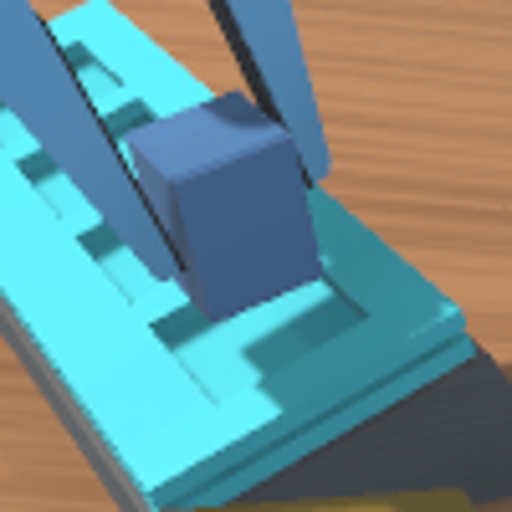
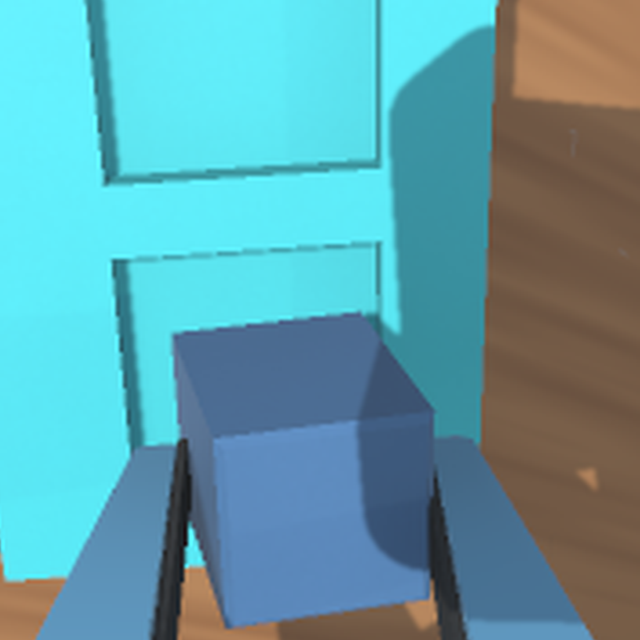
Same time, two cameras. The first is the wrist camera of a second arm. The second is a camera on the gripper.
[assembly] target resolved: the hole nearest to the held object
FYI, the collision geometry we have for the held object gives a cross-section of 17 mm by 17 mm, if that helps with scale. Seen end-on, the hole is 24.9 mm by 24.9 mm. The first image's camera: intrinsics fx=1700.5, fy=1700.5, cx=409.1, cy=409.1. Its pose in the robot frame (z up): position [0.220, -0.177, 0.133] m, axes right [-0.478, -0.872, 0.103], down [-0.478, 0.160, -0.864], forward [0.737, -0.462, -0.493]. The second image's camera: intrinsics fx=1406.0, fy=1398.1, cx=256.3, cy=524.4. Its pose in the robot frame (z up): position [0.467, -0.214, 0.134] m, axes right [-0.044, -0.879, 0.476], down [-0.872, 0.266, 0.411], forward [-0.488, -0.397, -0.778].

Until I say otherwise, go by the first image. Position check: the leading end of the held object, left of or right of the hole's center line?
Right
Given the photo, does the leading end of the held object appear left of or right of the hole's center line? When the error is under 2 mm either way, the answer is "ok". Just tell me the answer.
ok
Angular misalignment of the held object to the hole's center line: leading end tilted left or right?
Left
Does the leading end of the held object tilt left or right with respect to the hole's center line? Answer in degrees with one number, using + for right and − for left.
-7
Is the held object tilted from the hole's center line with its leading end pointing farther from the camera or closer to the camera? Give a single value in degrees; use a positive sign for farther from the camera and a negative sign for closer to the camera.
-1
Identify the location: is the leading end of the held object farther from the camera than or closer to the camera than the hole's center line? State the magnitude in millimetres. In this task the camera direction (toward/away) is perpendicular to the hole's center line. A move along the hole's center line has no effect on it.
0 mm
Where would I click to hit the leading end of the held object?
(244, 277)
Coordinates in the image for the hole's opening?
(256, 321)
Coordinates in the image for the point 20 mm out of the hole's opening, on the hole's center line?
(208, 207)
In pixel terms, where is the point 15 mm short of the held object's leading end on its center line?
(220, 184)
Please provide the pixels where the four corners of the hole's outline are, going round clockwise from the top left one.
(147, 325), (293, 243), (371, 316), (214, 406)
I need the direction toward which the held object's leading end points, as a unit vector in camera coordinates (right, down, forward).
[0.16, 0.77, 0.61]
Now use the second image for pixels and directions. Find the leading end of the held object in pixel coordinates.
(268, 406)
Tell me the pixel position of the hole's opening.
(253, 375)
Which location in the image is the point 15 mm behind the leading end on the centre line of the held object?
(305, 480)
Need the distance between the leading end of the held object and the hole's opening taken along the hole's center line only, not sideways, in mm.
7
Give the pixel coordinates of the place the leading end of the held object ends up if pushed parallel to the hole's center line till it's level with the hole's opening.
(262, 374)
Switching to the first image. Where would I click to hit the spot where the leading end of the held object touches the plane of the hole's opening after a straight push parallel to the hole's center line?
(261, 318)
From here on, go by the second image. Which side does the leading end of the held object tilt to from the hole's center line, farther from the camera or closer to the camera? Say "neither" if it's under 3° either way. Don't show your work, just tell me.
neither
